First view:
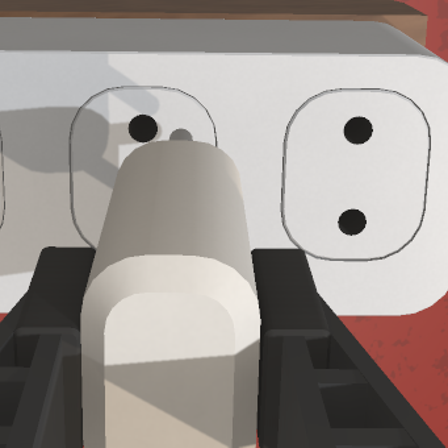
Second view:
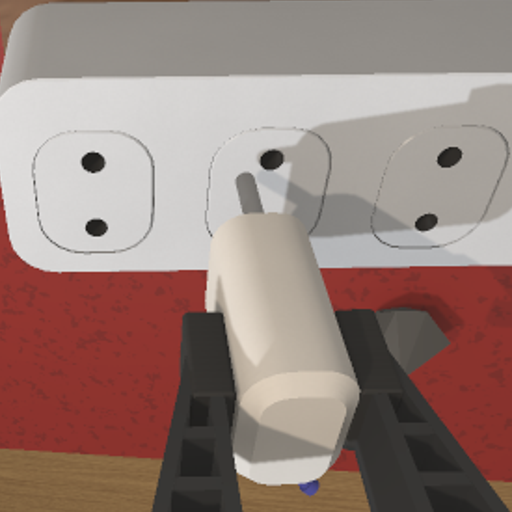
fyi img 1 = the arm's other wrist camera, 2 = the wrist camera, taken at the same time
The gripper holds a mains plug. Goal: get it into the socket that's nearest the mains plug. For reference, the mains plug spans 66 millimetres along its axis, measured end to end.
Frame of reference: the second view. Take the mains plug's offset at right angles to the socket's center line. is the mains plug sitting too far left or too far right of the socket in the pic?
too far left
